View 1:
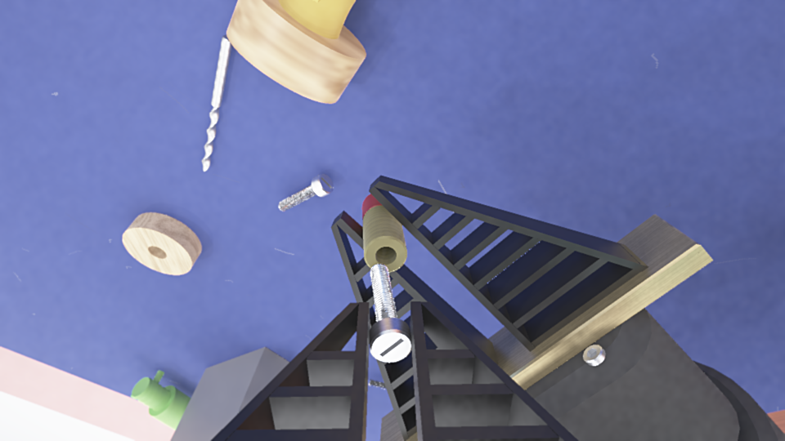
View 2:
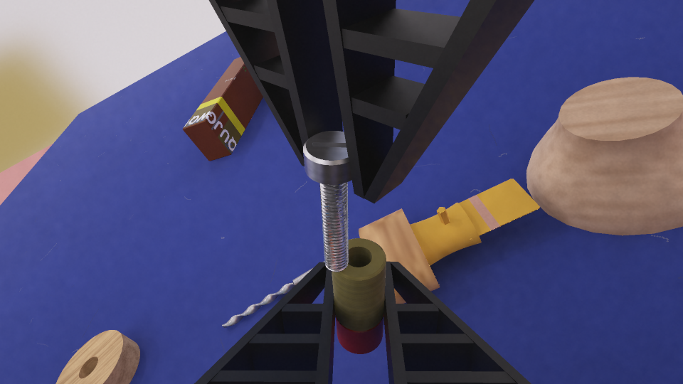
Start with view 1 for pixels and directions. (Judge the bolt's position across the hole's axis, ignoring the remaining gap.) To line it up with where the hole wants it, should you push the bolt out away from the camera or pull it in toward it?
Pull in

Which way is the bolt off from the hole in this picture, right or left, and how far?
Left, 1.8 mm

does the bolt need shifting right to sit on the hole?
yes

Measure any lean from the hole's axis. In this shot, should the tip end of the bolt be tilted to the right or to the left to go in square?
It should be tilted to the right.

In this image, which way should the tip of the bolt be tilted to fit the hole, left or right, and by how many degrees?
Right, 2 degrees
